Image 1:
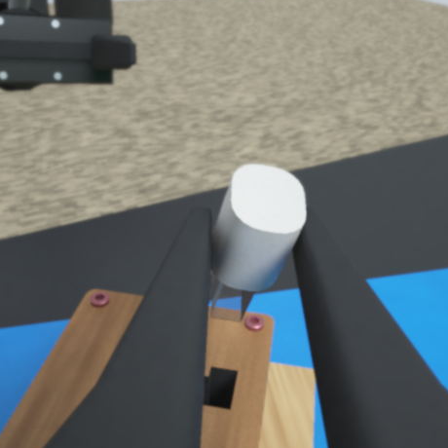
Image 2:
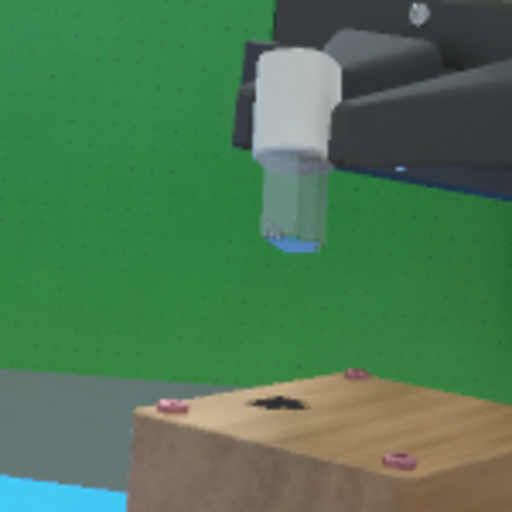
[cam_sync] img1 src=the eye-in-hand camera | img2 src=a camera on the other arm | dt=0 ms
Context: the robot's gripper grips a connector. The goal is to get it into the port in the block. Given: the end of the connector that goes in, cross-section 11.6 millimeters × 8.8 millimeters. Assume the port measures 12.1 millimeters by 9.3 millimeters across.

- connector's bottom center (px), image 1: (226, 297)
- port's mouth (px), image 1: (220, 387)
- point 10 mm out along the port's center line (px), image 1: (222, 357)
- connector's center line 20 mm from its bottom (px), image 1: (249, 242)
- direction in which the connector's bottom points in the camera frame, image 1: [-0.23, 0.66, 0.71]
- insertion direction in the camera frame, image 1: [-0.05, 0.87, 0.49]
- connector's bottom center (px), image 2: (291, 244)
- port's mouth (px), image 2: (276, 403)
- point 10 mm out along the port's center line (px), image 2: (281, 348)
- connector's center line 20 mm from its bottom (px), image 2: (296, 135)
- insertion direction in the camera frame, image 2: [-0.10, 0.98, 0.19]
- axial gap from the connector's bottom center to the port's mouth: 28.7 mm
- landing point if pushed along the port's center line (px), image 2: (276, 402)
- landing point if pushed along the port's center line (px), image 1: (220, 387)
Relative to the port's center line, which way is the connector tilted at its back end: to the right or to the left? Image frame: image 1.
right
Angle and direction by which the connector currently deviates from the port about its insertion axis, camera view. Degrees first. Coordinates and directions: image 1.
9.7° counterclockwise
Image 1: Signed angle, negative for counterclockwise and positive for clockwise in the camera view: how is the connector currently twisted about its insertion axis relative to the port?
-9.7°
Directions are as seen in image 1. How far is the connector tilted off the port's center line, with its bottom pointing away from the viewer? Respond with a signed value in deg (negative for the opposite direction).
17.1
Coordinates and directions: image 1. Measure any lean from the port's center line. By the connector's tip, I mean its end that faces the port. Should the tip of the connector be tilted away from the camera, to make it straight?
No
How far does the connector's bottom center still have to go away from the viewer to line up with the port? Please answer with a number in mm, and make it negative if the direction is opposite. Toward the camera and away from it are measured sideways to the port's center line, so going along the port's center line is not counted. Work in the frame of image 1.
0.1
